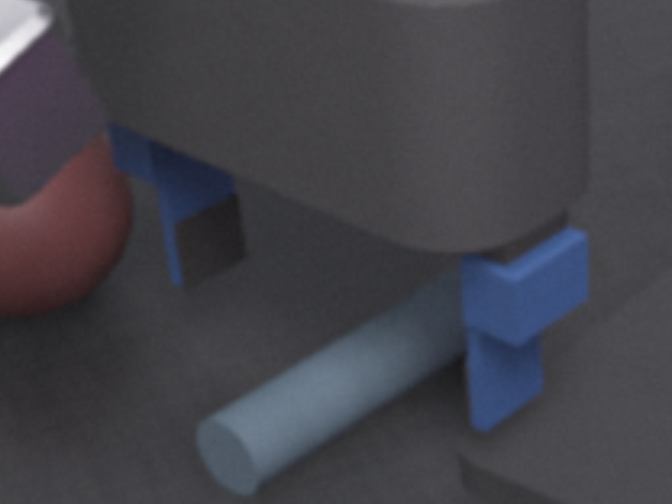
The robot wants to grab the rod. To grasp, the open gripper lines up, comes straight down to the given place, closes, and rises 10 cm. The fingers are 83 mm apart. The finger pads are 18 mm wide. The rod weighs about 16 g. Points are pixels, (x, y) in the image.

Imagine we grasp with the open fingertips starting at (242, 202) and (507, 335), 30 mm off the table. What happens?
The fingers miss it, and close on air.
